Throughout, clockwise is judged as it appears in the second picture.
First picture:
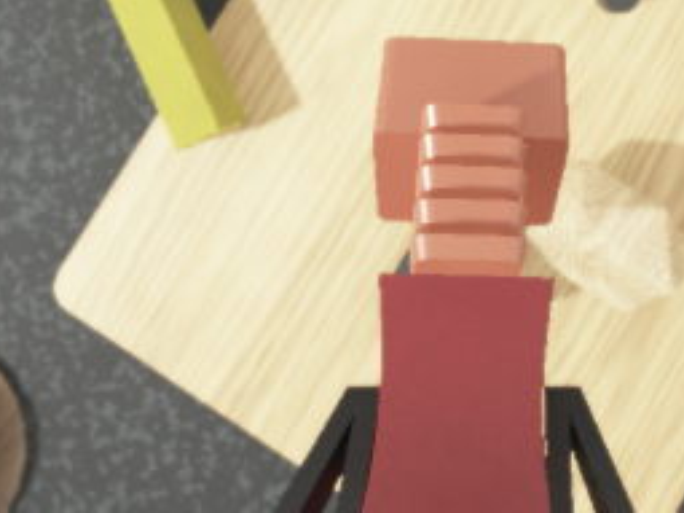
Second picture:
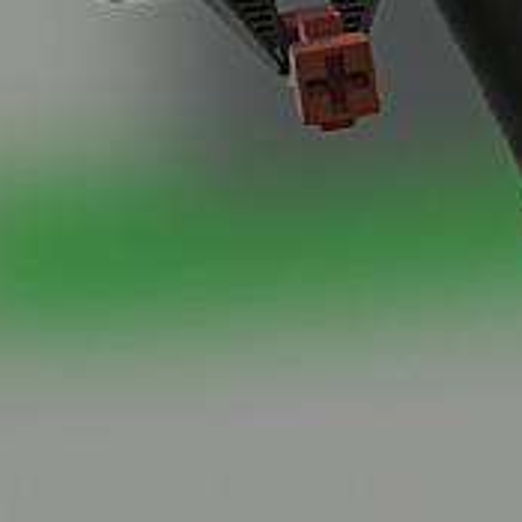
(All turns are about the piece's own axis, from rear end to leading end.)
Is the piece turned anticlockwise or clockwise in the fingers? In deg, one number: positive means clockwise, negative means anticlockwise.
-5
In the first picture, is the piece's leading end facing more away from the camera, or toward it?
away
